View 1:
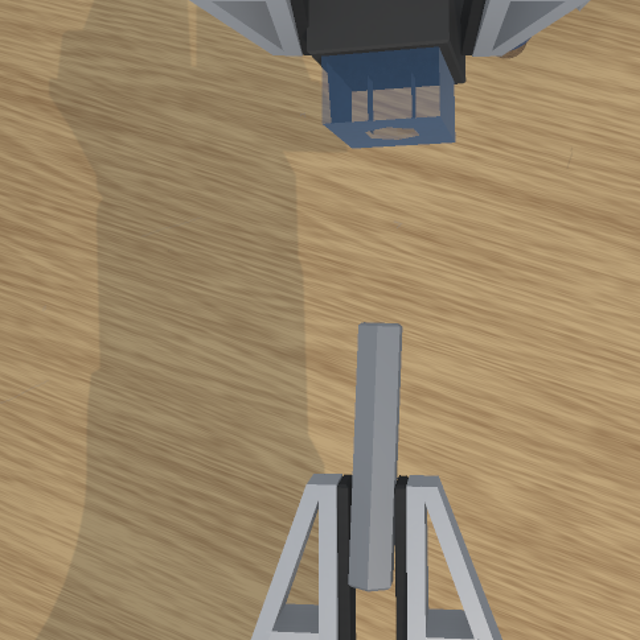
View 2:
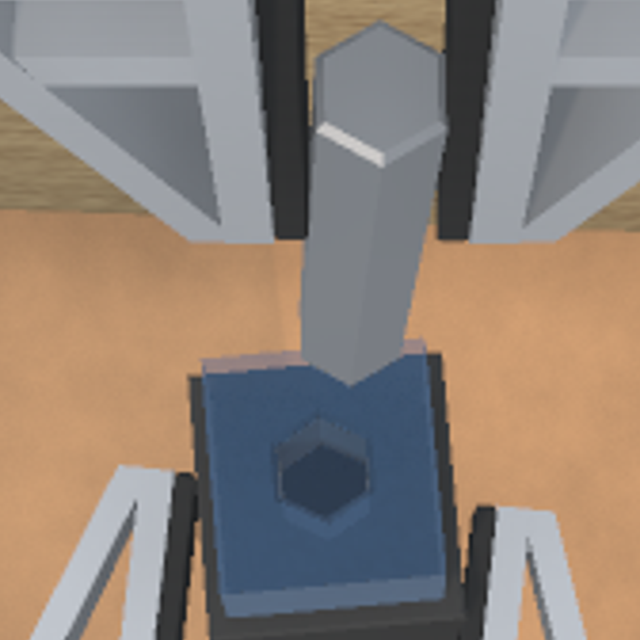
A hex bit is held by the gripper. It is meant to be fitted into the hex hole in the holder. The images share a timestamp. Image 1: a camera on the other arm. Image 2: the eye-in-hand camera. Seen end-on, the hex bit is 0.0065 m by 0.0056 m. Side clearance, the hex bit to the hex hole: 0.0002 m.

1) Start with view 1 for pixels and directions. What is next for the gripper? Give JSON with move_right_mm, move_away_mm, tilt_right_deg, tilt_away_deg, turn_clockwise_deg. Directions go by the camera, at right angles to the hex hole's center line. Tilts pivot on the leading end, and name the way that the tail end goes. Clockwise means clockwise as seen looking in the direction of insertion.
{"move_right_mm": 1.9, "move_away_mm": -1.8, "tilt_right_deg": 3, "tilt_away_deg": 0, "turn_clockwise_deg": -4}
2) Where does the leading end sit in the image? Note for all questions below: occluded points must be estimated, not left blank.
(380, 323)
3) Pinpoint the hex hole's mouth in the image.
(392, 133)
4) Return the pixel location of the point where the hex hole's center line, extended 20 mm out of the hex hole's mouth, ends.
(394, 281)
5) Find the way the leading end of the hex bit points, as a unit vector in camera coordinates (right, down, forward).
[0.04, -1.00, 0.05]
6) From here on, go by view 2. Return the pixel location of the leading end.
(349, 332)
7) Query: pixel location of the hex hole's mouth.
(322, 466)
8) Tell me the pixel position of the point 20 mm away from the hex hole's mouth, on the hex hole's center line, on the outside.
(314, 385)
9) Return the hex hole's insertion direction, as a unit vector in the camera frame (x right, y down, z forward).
[0.06, 0.09, 0.99]
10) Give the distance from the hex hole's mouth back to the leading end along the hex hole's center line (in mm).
25.5 mm
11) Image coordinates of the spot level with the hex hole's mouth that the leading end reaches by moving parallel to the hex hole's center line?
(354, 442)
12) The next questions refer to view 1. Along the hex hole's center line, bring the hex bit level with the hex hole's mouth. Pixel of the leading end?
(378, 136)
